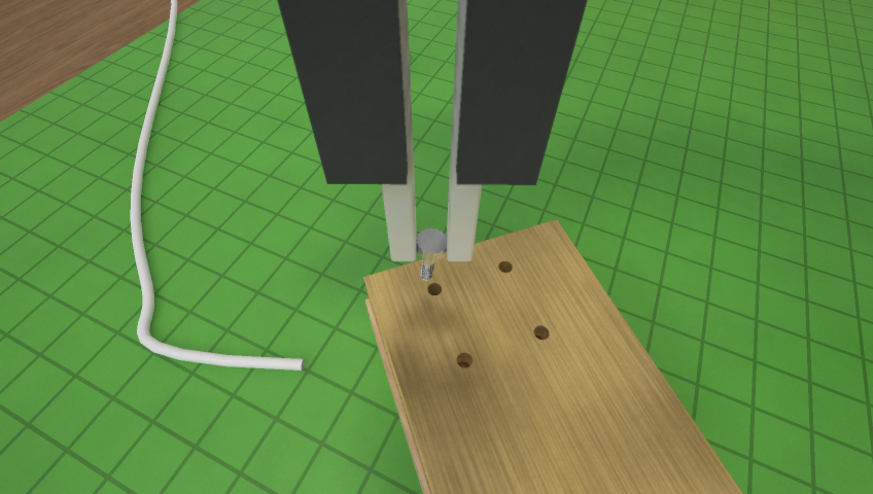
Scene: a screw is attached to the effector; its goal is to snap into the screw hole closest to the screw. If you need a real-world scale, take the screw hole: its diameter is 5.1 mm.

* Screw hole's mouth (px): (434, 289)
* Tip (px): (426, 275)
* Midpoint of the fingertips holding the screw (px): (431, 251)
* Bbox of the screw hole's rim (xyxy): [427, 283, 441, 295]
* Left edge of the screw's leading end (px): (420, 275)
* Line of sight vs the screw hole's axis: 30°
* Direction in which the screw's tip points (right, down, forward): [-0.11, 0.58, 0.81]
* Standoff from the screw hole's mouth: 8.6 mm
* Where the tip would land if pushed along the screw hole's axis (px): (426, 288)
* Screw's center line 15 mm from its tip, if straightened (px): (425, 249)

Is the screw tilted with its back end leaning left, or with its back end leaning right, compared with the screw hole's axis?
Right

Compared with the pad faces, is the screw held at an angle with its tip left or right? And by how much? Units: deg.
Left, 6°

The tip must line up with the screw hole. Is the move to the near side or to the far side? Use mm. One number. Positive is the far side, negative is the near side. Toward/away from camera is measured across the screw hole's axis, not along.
-0.2

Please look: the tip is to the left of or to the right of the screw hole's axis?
Left

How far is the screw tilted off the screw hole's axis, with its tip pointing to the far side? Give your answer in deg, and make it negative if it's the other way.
0
